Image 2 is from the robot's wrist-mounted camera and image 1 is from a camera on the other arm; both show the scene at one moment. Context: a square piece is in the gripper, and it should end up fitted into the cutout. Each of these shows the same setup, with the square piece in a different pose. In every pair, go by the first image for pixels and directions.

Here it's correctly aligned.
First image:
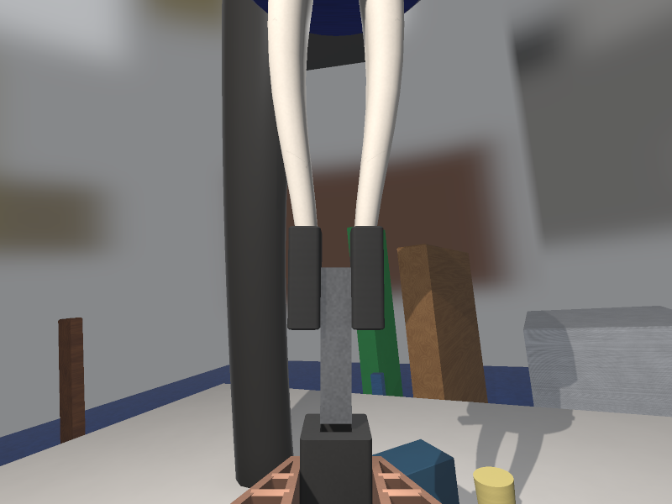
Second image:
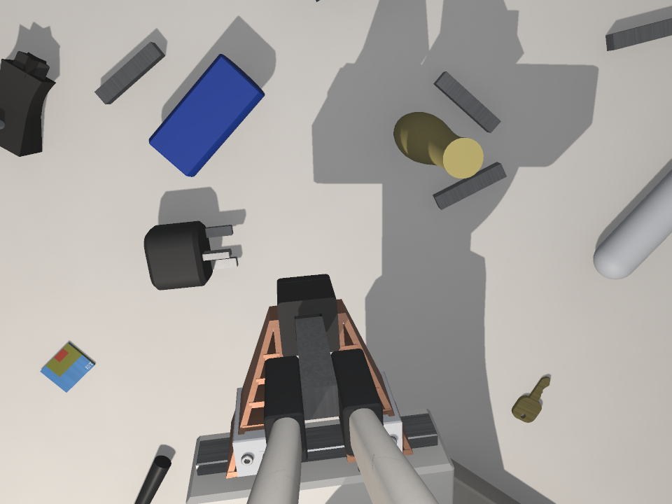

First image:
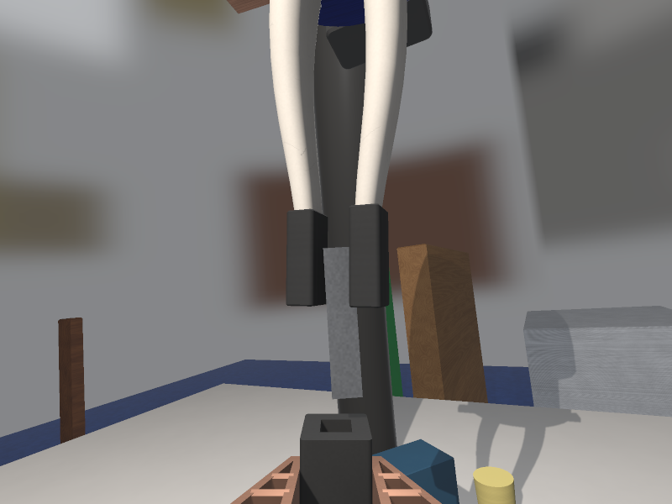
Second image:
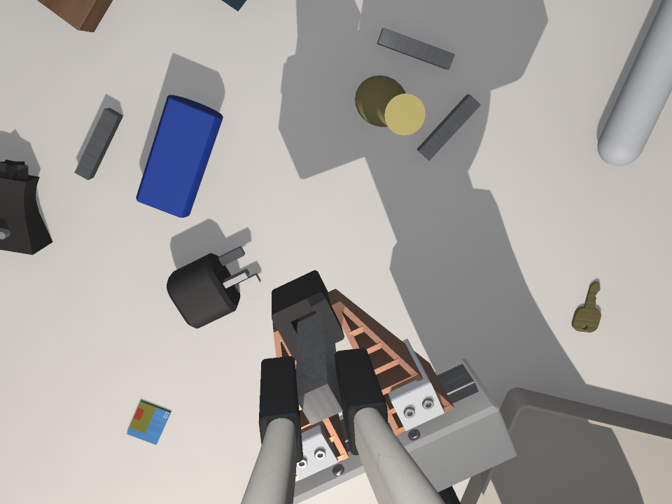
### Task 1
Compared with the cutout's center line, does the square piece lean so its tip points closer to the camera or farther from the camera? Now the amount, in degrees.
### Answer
0 deg

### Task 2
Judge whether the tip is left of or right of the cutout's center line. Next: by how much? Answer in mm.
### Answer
Right, 3 mm

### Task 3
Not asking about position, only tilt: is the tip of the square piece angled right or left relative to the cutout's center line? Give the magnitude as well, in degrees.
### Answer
Right, 4 deg

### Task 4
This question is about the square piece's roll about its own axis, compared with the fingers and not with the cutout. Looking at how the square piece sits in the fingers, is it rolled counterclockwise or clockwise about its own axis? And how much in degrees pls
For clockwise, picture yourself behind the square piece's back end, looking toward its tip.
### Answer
Counterclockwise, 22 deg

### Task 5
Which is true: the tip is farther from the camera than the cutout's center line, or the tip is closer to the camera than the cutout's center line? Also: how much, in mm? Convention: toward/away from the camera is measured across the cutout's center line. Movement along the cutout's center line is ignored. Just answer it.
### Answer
Farther, 3 mm
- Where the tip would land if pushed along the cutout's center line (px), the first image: (346, 422)
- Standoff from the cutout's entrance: 9 mm

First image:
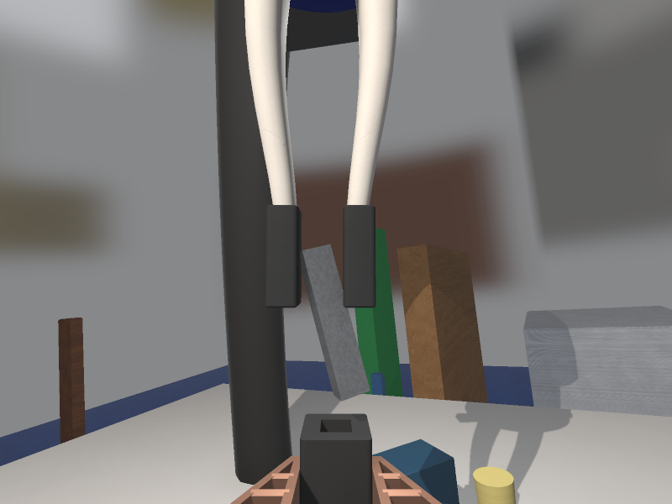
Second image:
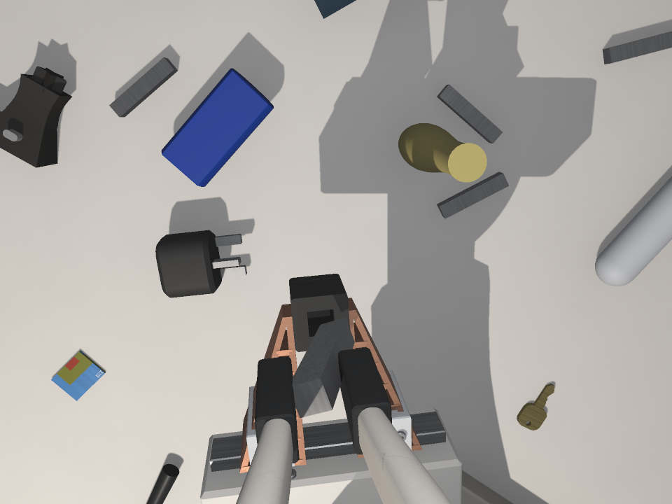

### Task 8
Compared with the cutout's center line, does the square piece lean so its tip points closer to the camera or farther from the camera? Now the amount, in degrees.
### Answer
Closer, 2 deg

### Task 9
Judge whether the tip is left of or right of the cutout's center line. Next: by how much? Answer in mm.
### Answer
Right, 5 mm

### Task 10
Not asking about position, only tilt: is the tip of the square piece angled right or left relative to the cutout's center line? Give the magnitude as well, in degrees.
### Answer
Right, 15 deg

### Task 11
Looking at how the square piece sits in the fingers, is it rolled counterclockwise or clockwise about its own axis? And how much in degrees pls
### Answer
Counterclockwise, 16 deg

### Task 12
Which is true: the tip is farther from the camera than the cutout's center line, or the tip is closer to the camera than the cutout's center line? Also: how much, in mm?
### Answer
0 mm
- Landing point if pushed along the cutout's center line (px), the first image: (351, 426)
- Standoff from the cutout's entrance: 10 mm

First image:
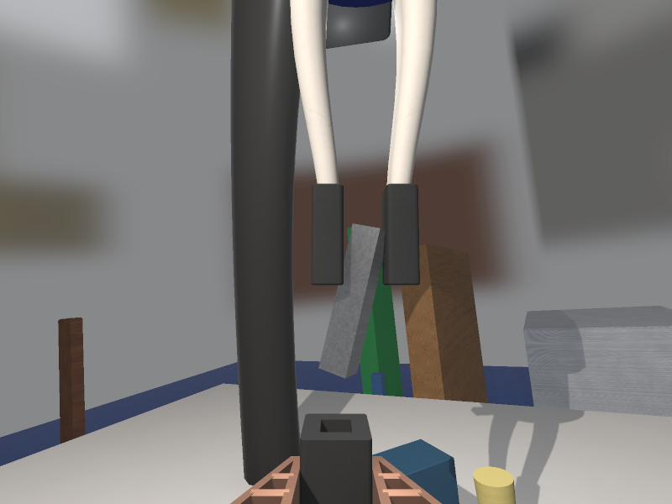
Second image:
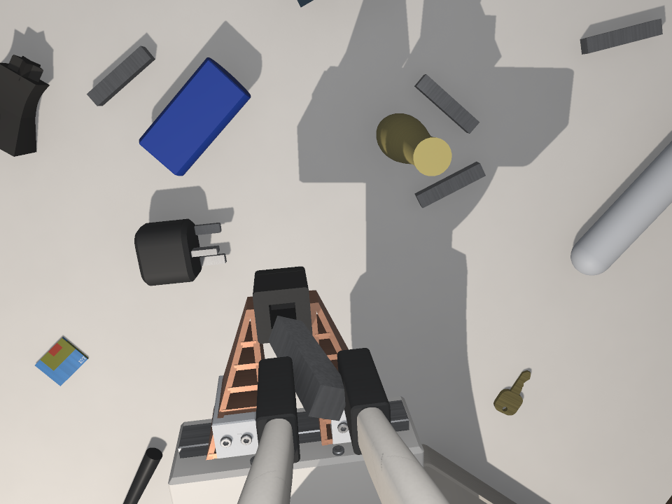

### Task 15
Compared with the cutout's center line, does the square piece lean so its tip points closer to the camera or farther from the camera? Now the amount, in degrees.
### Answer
Farther, 2 deg

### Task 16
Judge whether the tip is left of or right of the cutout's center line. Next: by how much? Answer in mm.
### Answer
Right, 1 mm

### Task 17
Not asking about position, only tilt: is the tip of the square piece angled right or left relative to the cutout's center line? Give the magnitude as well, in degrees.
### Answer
Left, 13 deg

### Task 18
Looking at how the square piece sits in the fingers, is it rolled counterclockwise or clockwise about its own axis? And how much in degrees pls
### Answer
Clockwise, 25 deg

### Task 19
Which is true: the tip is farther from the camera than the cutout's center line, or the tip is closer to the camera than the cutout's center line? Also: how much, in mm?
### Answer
Farther, 1 mm
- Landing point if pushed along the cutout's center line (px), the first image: (338, 424)
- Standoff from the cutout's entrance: 16 mm

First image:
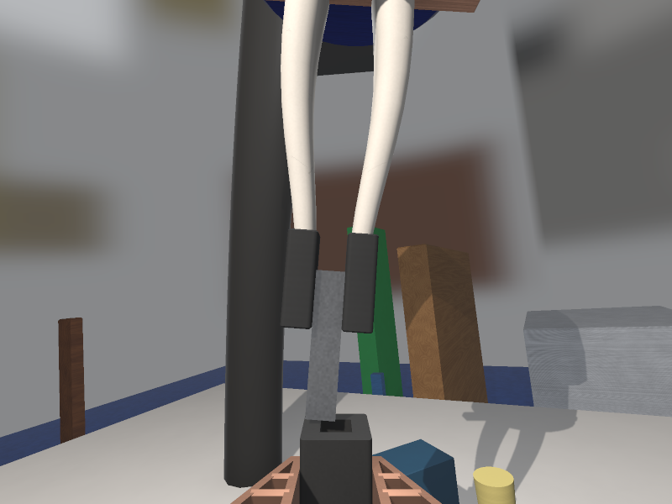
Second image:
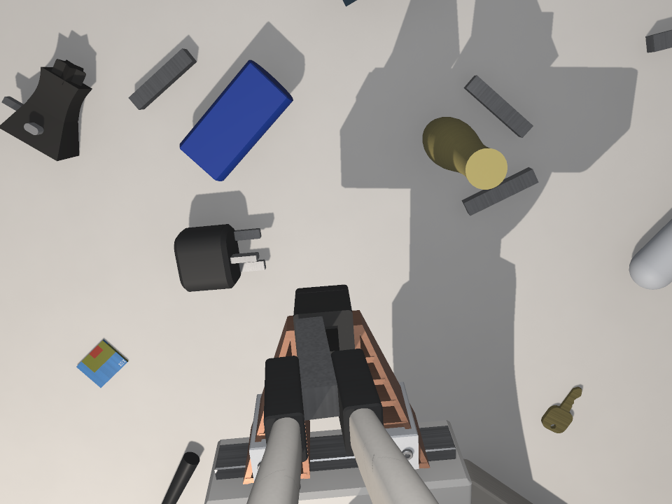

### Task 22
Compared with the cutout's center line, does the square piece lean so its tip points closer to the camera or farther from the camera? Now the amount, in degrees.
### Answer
0 deg

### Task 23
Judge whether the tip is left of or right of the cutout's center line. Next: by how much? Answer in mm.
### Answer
Left, 5 mm

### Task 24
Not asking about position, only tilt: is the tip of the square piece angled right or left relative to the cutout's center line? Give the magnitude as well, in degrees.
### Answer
Left, 4 deg

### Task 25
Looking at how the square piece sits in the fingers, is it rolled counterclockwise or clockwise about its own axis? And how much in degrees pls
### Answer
0 deg

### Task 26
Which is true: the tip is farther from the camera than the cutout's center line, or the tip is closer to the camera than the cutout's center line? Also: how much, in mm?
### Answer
Farther, 5 mm
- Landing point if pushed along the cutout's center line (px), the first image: (320, 419)
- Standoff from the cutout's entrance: 2 mm
